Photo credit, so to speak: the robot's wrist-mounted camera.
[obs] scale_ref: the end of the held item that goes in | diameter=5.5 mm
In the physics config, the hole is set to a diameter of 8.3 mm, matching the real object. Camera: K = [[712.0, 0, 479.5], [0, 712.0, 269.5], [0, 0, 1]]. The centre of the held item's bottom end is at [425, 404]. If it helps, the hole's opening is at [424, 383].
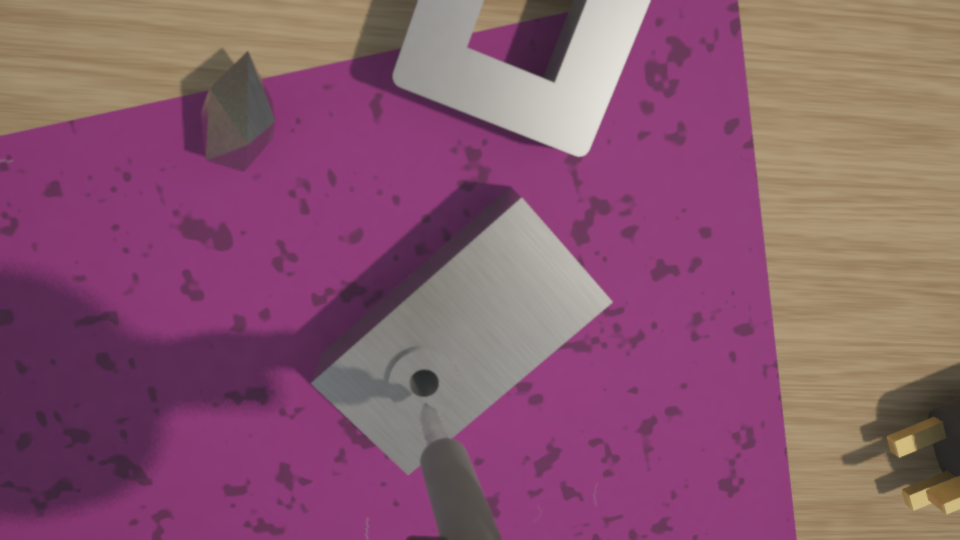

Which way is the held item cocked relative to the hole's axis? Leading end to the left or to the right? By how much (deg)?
left, 7°

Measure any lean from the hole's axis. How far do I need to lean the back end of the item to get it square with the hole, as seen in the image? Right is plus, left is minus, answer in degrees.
-7°

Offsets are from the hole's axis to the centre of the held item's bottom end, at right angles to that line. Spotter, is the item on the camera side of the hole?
No

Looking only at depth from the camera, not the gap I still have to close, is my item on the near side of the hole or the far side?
It's on the far side.
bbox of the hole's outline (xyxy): [409, 369, 439, 397]
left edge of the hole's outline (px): [409, 383]
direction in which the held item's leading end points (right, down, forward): [-0.21, -0.24, 0.95]
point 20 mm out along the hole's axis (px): [425, 415]
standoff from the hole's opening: 6.5 mm
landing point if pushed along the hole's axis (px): [424, 394]
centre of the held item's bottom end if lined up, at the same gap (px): [424, 392]
